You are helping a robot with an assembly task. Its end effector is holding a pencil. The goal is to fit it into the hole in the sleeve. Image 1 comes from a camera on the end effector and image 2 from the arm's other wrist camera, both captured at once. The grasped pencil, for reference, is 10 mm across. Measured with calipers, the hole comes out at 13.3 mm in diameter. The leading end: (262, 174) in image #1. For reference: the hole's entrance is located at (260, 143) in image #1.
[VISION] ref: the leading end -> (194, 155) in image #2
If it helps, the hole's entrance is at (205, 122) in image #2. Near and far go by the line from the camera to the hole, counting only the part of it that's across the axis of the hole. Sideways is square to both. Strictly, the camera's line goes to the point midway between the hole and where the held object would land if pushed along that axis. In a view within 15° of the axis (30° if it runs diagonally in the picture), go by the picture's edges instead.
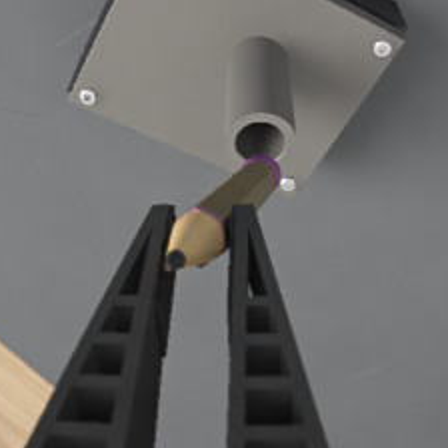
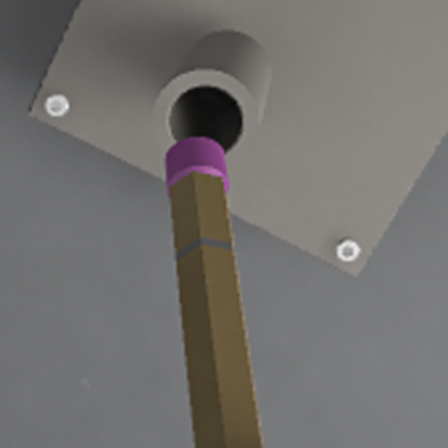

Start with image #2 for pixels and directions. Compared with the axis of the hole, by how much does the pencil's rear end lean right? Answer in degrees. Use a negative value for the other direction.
20
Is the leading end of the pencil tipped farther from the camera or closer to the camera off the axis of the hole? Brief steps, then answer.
Leading end at (194, 155)
50 mm back along its center line: (224, 407)
If it were straight, that would be at (146, 268)
The difference has a component of 120.9 px farther from the camera
At about 6.99 px/mm, that's 120.9 / 6.99 = 17.3 mm
Its rear end leans asin(17.3 / 50) = 20° that way, so its leading end points closer to the camera
=> closer
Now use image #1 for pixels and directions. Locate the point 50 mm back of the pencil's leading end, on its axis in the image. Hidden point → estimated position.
(223, 212)
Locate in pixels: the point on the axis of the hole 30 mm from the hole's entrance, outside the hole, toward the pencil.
(262, 214)
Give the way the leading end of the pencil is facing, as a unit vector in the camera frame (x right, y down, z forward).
[0.13, -0.13, 0.98]
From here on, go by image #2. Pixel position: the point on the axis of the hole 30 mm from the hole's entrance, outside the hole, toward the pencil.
(184, 169)
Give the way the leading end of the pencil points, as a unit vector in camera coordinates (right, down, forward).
[-0.16, -0.83, 0.53]
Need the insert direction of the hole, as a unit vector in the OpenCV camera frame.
[-0.01, -0.50, 0.87]
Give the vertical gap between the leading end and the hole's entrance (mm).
16.1 mm
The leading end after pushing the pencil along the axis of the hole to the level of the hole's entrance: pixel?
(204, 131)
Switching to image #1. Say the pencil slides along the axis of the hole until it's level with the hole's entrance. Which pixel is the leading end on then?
(261, 138)
